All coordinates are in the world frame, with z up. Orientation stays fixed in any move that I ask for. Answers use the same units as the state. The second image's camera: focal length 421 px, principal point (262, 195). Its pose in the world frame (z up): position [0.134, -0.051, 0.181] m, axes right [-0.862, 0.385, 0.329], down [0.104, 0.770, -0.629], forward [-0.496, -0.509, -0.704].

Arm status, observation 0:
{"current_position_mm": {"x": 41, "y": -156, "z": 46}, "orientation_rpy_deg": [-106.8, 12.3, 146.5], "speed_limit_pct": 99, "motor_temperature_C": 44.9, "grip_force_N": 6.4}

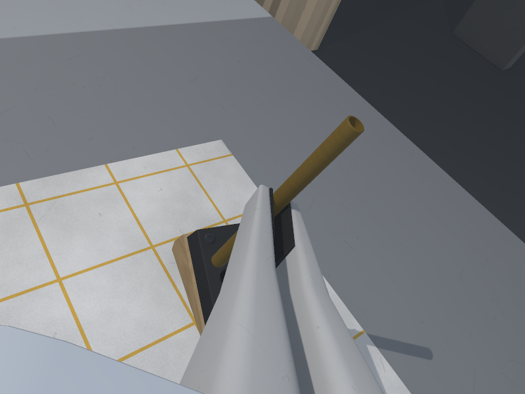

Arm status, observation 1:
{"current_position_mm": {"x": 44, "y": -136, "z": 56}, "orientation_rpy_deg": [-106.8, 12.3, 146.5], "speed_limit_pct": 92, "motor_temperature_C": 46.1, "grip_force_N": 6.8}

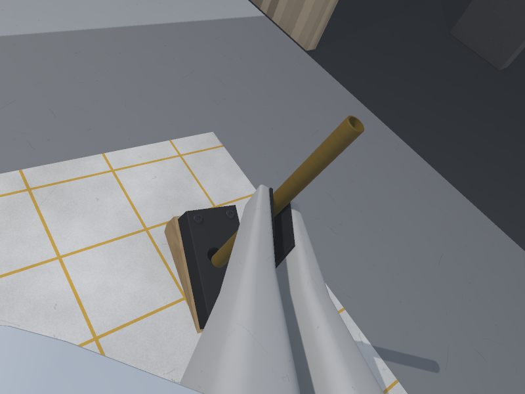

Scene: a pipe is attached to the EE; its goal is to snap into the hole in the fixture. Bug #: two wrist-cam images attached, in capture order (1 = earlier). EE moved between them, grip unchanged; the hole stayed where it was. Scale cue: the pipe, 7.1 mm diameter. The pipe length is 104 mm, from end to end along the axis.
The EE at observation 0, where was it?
{"x": 41, "y": -156, "z": 46}
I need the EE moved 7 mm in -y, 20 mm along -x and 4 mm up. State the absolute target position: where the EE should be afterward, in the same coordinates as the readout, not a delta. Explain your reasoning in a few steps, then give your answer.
Now at {"x": 44, "y": -136, "z": 56}
Move by {"x": -20, "y": -7, "z": 4}
x: 44 - 20 = 24
y: -136 - 7 = -143
z: 56 + 4 = 60
So: {"x": 24, "y": -143, "z": 60}
